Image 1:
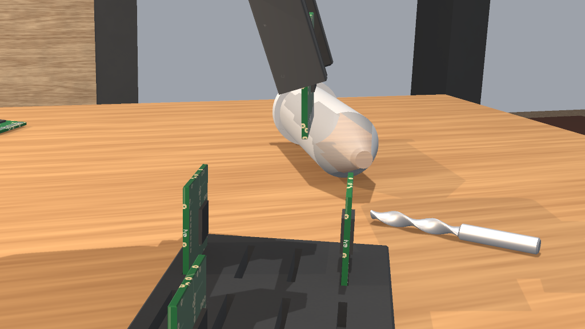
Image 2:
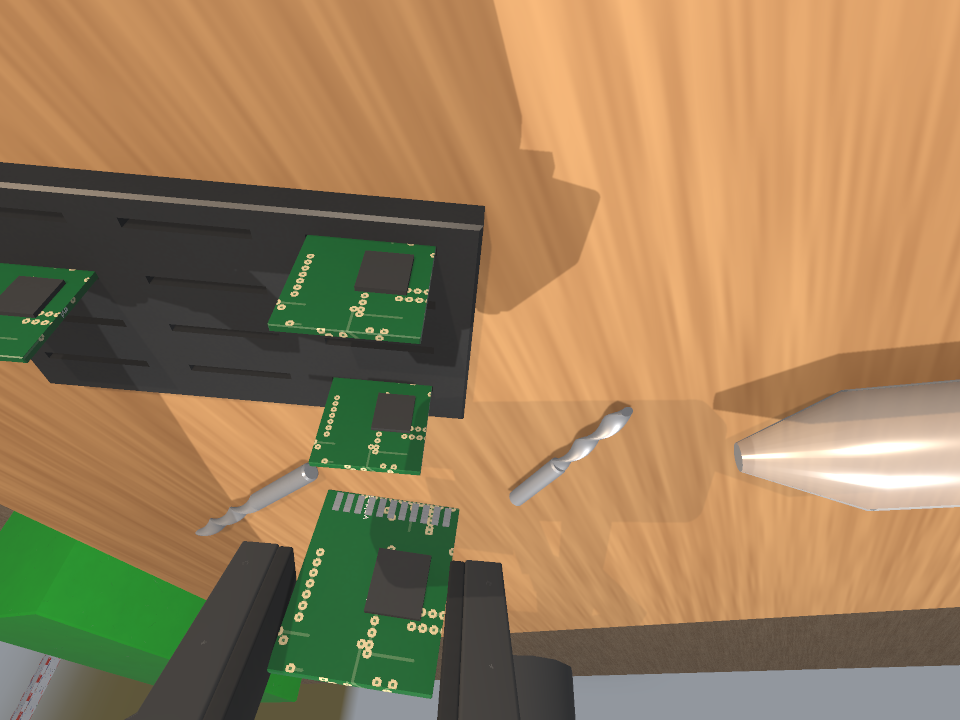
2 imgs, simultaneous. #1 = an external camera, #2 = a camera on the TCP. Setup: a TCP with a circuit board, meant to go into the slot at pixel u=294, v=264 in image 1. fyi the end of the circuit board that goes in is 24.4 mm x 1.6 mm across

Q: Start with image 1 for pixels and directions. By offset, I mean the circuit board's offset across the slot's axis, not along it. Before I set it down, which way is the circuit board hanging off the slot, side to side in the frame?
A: Right
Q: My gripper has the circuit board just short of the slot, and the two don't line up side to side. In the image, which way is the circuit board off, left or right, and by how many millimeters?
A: Right, 2 mm
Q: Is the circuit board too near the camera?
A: No
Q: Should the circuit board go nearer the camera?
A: Yes
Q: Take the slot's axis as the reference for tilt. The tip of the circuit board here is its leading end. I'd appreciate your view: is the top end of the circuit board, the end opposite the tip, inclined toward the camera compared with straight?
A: Yes
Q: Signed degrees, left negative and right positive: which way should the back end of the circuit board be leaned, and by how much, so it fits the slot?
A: +2°
